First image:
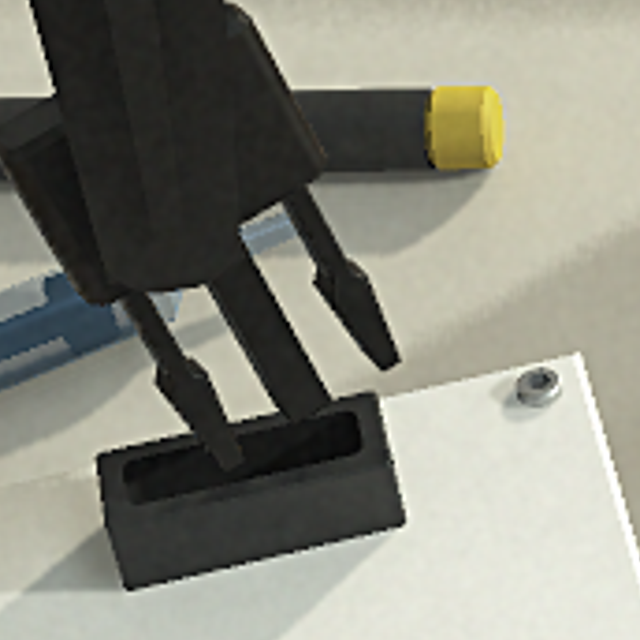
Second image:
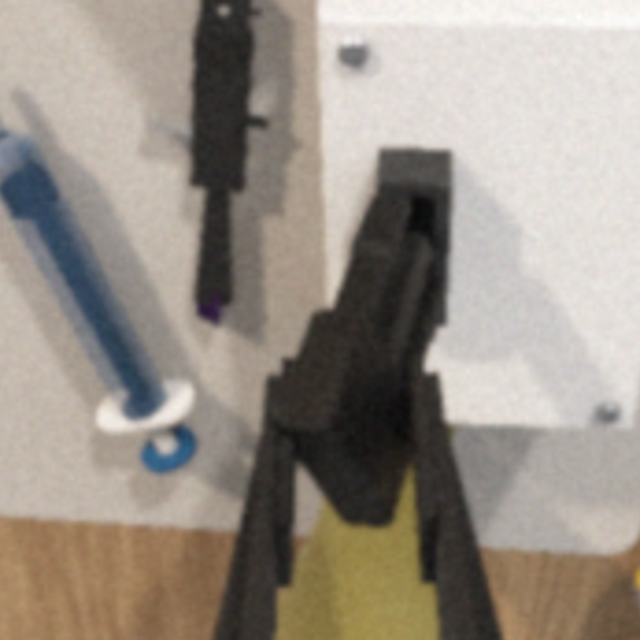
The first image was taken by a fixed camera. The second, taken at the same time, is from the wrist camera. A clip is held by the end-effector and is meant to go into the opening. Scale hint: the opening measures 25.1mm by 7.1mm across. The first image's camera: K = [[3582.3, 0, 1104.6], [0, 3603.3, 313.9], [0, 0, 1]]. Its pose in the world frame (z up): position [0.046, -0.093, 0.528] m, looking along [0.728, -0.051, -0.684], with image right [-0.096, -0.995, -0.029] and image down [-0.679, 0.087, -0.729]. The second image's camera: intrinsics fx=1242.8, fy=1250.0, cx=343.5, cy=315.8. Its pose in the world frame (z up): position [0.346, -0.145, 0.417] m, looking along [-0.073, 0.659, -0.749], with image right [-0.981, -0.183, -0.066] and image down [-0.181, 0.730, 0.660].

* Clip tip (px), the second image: (411, 241)
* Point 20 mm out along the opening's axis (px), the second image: (409, 342)
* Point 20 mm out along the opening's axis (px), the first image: (205, 319)
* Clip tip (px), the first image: (305, 406)
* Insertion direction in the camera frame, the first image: [0.03, 0.73, 0.68]

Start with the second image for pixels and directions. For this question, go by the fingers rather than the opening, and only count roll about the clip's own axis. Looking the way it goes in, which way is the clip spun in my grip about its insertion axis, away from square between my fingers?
Counterclockwise
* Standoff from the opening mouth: 5.0 mm
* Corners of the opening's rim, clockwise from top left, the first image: (120, 462), (355, 408), (365, 452), (127, 507)

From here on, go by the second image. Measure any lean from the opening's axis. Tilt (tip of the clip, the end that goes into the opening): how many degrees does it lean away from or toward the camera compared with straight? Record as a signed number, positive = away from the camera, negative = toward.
-14°
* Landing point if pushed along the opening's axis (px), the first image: (313, 439)
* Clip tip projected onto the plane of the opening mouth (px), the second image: (412, 221)
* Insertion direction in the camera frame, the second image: [0.07, -0.66, 0.75]
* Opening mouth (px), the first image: (242, 457)

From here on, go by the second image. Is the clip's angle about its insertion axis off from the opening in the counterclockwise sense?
Yes.

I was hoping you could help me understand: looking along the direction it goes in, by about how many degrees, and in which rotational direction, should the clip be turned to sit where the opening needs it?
18° clockwise
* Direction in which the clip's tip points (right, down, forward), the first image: [0.32, 0.78, 0.54]
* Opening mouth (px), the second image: (412, 259)

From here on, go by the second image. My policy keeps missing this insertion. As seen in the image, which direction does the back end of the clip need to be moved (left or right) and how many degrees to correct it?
Right, 13 degrees

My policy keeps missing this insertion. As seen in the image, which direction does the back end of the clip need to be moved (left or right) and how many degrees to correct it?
Right, 13 degrees

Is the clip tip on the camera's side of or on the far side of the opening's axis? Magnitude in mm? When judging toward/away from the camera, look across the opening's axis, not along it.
Camera's side, 7.6 mm

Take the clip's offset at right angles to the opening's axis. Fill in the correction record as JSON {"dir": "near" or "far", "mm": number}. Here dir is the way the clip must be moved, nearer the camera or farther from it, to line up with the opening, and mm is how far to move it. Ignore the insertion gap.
{"dir": "far", "mm": 7.6}
